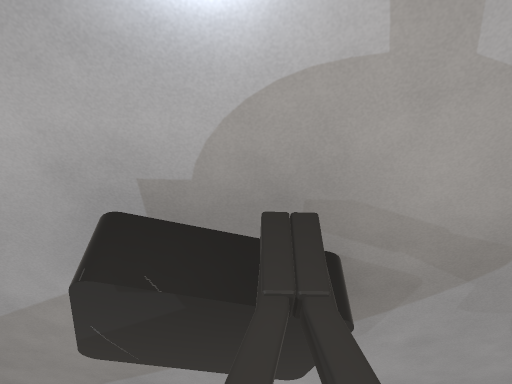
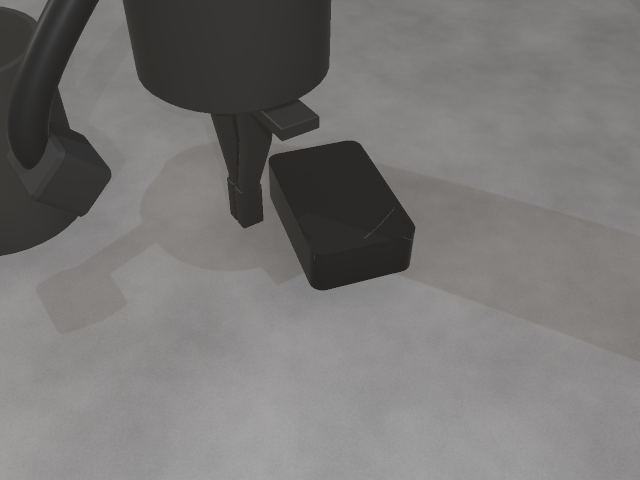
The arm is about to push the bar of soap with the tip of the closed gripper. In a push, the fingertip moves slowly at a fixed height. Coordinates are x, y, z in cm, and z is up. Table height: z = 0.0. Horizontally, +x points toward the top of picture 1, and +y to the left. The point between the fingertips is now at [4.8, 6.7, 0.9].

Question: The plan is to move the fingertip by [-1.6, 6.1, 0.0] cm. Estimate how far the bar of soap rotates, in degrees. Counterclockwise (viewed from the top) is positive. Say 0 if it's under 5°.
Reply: 19

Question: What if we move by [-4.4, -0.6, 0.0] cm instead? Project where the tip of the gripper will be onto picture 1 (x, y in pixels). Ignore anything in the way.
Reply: [297, 305]

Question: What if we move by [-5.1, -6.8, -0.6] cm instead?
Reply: [454, 300]

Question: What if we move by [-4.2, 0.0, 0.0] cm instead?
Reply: [280, 302]

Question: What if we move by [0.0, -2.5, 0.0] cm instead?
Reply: [379, 226]
